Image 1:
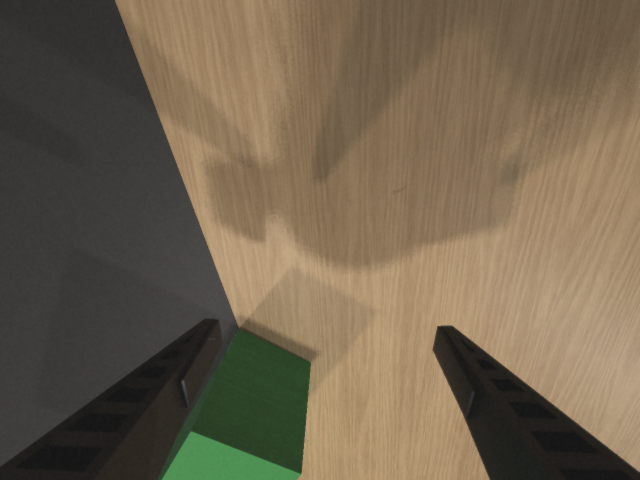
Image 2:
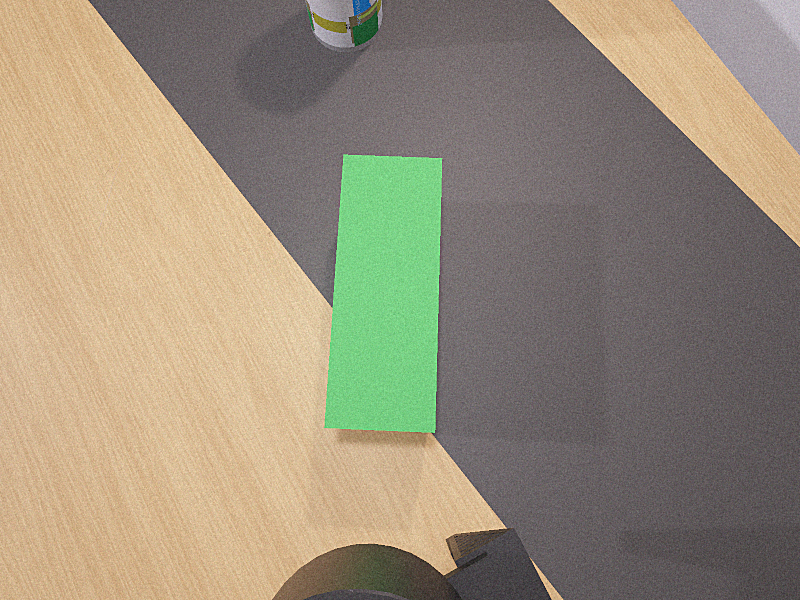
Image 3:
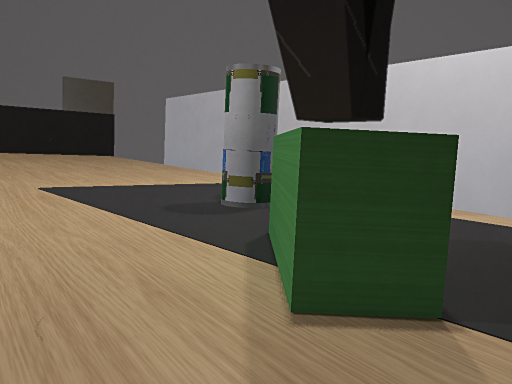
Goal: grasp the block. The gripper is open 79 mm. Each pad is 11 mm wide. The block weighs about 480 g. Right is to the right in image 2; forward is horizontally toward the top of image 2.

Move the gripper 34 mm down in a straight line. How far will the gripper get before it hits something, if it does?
All the way
